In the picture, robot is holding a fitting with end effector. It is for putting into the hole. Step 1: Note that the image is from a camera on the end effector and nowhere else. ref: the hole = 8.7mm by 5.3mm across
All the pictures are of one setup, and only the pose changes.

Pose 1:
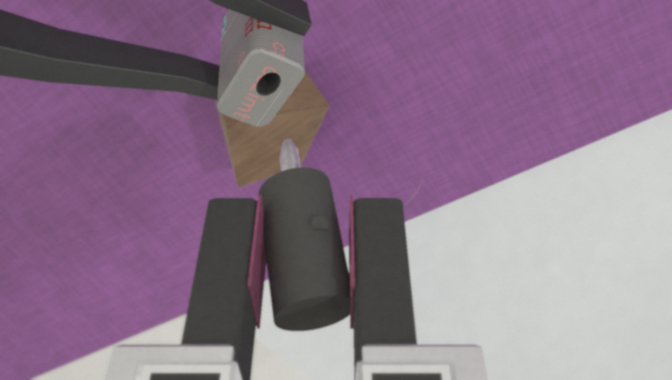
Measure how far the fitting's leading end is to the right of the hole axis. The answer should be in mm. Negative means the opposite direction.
4.6
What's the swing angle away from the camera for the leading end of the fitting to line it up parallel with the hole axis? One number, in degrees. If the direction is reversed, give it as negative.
5
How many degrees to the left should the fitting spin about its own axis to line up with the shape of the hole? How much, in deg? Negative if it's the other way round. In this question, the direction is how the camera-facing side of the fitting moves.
-11
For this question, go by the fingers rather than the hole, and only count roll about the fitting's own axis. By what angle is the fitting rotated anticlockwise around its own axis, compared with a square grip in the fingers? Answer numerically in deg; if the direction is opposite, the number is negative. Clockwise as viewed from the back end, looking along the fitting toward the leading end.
-22
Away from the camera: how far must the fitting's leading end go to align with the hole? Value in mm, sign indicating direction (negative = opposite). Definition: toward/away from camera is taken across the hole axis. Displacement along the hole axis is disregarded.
0.6
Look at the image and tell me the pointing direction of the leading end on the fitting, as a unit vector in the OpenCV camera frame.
[-0.17, -0.83, 0.53]

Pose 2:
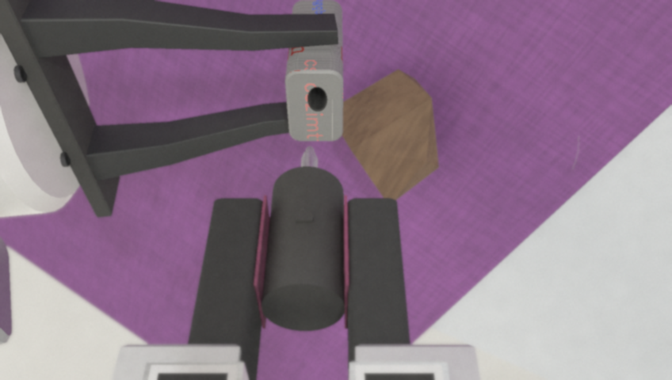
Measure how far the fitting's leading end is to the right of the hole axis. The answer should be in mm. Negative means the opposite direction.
-1.5
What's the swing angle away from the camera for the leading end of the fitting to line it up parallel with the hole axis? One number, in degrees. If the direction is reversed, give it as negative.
2
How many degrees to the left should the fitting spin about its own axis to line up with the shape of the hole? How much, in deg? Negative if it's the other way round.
0
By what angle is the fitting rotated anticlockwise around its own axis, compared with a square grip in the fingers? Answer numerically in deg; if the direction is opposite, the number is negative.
0
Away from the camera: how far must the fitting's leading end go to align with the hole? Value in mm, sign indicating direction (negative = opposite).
4.2
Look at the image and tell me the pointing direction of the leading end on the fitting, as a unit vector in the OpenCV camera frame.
[0.00, -0.75, 0.66]

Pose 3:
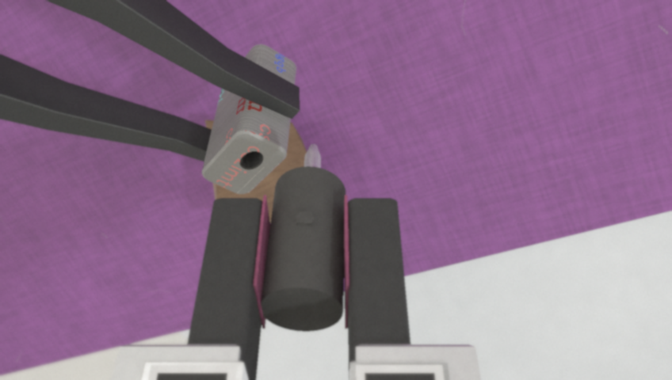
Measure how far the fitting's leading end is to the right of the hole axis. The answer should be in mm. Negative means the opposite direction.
16.8
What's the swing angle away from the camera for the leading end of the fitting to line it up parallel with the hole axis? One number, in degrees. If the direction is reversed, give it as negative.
0
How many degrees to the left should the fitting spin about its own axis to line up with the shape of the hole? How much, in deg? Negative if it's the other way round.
-37
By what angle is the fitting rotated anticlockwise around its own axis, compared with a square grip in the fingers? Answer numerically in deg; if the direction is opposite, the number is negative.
0
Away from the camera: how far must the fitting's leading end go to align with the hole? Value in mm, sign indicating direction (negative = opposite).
21.6
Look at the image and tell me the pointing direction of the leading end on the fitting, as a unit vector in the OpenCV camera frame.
[0.03, -0.77, 0.63]

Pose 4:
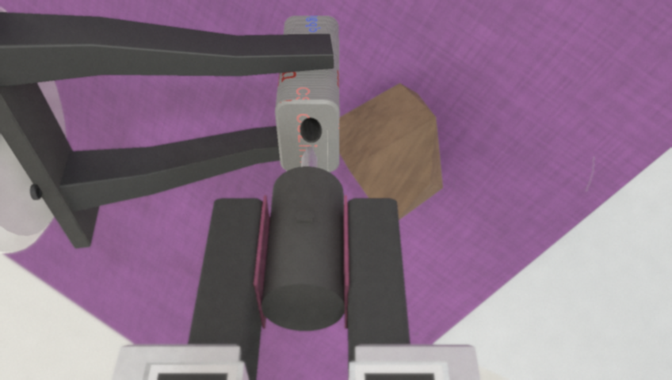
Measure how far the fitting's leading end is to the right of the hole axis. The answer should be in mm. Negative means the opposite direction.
0.0
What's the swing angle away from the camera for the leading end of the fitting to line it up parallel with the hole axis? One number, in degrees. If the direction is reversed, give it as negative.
0
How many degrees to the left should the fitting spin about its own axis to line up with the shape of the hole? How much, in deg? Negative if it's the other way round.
0
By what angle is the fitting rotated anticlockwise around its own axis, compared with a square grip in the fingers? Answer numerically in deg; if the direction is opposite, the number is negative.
0
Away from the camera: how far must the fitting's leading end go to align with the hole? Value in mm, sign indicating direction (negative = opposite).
0.0
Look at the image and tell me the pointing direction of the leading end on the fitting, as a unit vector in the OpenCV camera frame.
[0.00, -0.75, 0.66]

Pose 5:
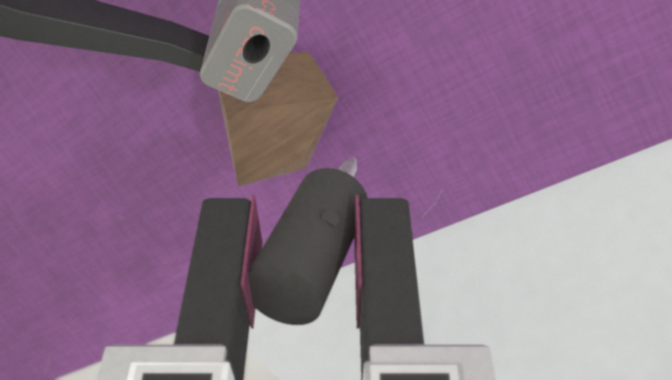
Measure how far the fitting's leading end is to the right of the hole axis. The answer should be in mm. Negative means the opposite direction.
26.0
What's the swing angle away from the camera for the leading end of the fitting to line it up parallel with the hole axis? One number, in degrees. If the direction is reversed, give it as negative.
-5
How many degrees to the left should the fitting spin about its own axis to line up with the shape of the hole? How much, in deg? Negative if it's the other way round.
-4
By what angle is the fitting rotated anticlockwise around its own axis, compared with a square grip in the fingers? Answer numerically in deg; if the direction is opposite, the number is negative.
-28
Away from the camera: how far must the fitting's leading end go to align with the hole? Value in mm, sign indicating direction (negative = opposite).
-23.0
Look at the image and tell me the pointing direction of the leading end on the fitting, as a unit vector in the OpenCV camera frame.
[0.33, -0.64, 0.70]

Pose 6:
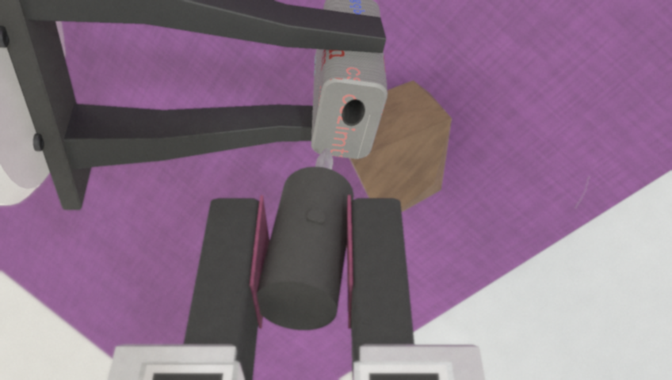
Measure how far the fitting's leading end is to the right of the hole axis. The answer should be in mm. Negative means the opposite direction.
-7.2
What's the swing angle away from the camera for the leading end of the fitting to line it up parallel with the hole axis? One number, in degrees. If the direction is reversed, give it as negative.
-1
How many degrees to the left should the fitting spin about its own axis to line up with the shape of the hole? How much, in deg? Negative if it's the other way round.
2
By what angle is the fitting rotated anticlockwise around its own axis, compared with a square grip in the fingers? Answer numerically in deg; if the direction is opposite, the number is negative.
-12
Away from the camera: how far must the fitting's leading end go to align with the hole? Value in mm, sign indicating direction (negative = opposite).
-6.5
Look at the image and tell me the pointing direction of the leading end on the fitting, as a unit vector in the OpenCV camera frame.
[0.13, -0.73, 0.67]
